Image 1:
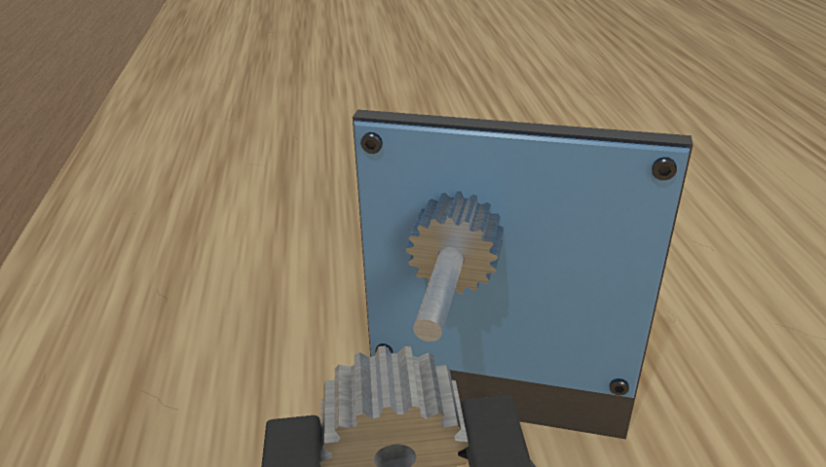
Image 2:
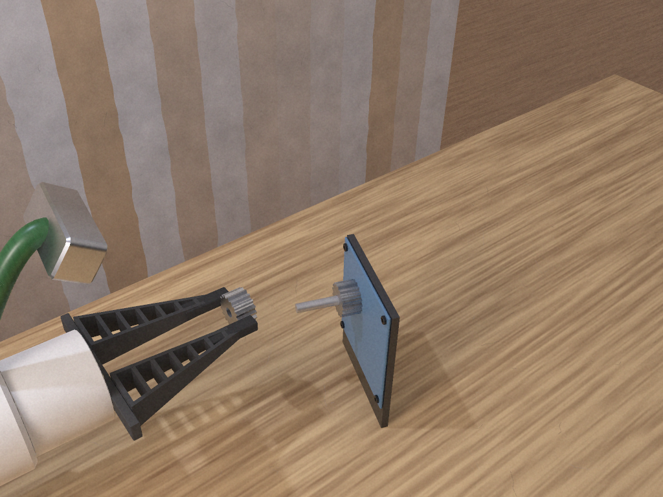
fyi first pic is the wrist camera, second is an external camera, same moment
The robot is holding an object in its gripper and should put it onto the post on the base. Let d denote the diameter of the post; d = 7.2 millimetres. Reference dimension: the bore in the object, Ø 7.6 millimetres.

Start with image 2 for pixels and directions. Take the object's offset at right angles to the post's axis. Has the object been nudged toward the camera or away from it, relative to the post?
Toward it
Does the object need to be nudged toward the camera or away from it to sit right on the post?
Away from it
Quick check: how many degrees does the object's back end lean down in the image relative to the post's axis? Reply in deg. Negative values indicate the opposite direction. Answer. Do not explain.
12
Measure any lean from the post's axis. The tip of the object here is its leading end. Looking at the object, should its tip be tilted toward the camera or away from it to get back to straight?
toward
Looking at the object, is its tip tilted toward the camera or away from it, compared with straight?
away
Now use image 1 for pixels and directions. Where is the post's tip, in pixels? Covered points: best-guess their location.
[427, 330]
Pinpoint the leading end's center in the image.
[389, 396]
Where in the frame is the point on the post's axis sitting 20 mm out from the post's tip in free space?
[408, 389]
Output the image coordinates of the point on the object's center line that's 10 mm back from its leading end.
[393, 436]
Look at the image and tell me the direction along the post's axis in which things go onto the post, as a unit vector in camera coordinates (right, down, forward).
[0.23, -0.55, 0.81]
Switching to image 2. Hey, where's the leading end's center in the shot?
[247, 304]
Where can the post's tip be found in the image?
[296, 308]
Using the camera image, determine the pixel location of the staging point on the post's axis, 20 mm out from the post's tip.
[269, 314]
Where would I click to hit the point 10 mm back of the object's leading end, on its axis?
[235, 309]
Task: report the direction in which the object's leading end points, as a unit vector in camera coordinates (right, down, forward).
[0.80, -0.35, 0.48]
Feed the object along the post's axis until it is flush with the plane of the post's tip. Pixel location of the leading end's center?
[296, 294]
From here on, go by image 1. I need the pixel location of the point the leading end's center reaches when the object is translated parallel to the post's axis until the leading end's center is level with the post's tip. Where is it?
[428, 285]
